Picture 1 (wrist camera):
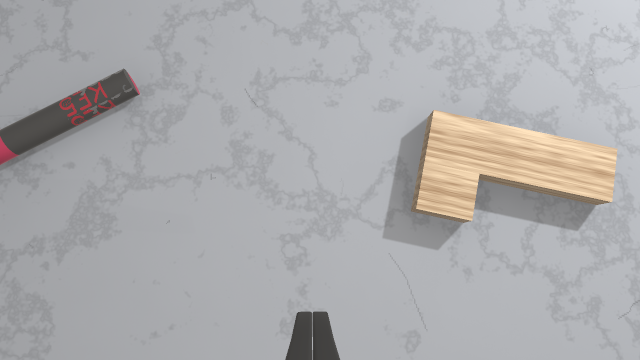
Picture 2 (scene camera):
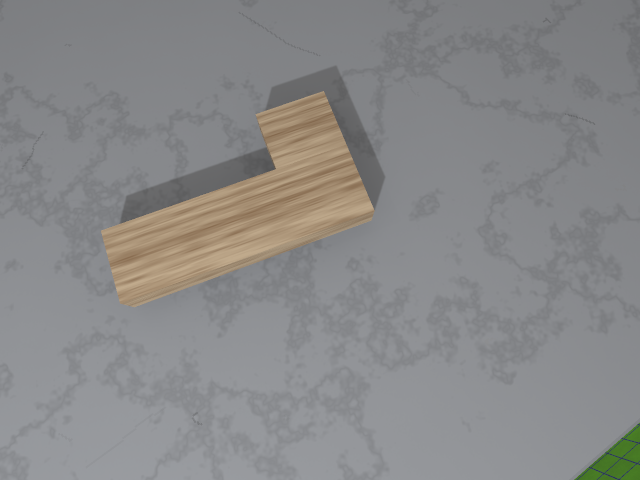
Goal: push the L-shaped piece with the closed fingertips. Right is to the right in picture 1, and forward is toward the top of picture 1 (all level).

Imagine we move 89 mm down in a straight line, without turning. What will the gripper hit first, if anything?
The table
